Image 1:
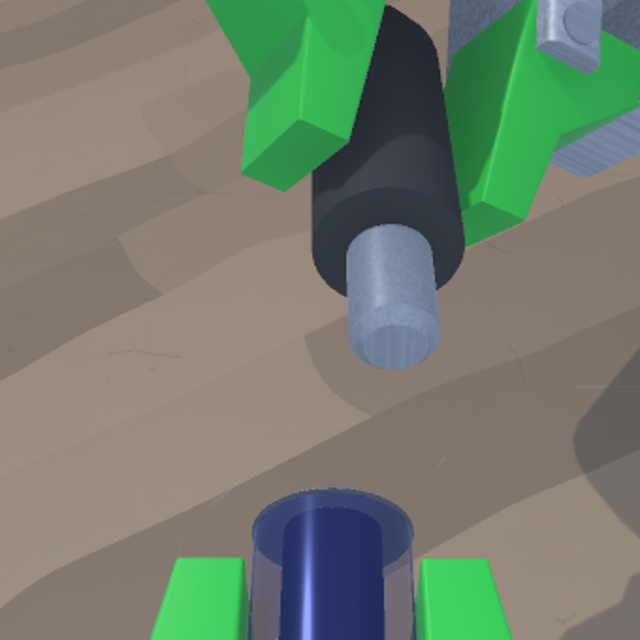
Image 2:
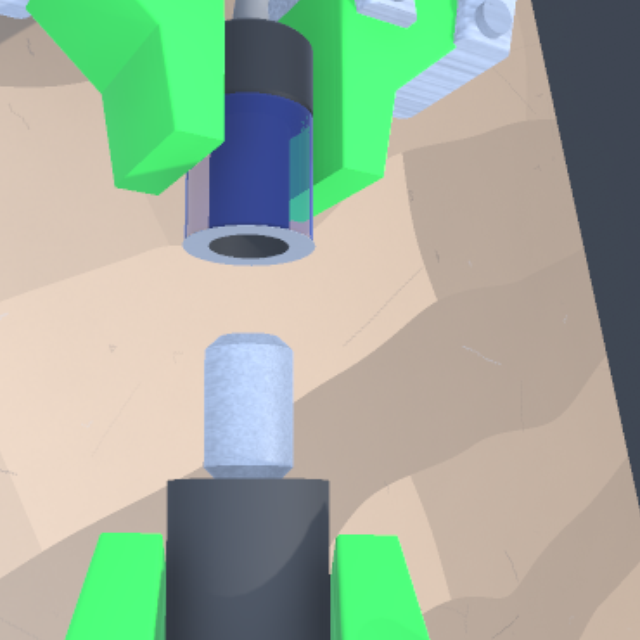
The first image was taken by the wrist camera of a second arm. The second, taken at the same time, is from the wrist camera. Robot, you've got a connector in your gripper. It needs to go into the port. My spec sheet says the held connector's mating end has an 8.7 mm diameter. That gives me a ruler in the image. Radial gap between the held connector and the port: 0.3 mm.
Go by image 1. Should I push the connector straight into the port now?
No. Shift the connector 6.1 mm left and 11.1 mm to the far side. Then guide it straight in.
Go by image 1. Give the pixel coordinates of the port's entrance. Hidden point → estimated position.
(332, 535)
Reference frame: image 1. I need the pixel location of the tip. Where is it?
(395, 347)
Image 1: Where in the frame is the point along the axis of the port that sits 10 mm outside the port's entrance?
(333, 449)
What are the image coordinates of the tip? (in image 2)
(248, 338)
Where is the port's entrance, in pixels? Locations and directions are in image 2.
(248, 246)
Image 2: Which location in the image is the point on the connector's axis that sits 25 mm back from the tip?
(248, 596)
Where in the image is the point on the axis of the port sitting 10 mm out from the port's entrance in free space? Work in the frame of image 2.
(248, 332)
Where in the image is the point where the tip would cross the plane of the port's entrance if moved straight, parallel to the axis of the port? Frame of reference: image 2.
(249, 208)
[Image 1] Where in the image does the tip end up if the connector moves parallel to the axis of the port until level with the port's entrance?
(400, 462)
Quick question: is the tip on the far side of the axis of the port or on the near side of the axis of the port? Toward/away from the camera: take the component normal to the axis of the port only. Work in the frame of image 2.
Near side
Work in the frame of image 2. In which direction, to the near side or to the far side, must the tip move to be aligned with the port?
Far side
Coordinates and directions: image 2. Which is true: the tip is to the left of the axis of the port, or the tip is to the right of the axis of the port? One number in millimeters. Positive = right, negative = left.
+0.1
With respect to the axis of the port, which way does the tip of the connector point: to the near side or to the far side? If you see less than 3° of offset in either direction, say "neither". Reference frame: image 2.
neither
